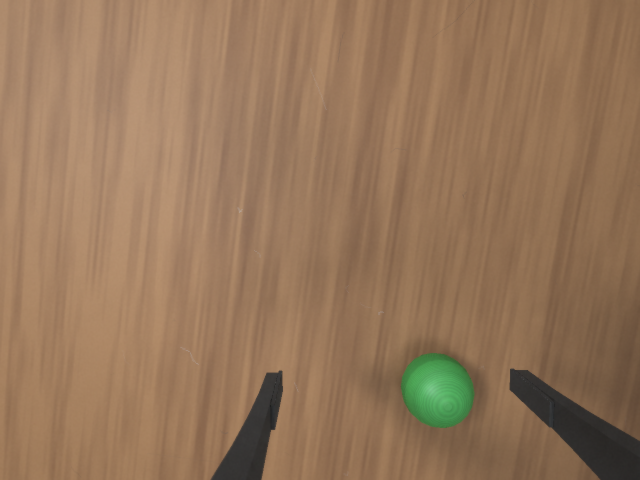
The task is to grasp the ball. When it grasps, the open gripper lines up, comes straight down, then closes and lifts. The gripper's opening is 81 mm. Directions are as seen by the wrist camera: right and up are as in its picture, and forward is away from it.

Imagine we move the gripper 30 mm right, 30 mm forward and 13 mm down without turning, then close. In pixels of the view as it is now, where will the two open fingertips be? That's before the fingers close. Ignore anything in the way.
[358, 386] and [545, 384]

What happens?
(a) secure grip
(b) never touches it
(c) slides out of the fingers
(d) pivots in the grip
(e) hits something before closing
b

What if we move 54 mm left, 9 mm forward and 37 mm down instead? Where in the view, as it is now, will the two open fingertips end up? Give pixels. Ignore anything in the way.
[142, 468] and [354, 466]

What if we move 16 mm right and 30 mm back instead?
[328, 421] and [619, 418]
